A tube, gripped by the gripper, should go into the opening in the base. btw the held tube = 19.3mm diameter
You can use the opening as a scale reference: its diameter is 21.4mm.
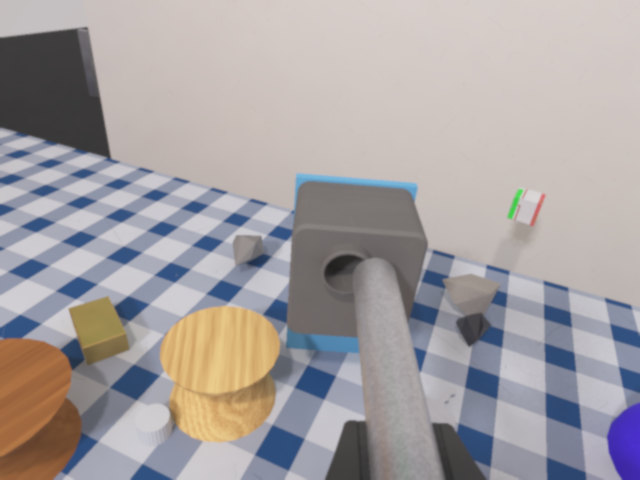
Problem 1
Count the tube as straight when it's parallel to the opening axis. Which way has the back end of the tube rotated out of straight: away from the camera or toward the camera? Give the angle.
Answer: Toward the camera, 4°
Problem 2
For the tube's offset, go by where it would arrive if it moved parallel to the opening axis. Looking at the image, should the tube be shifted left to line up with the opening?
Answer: Yes
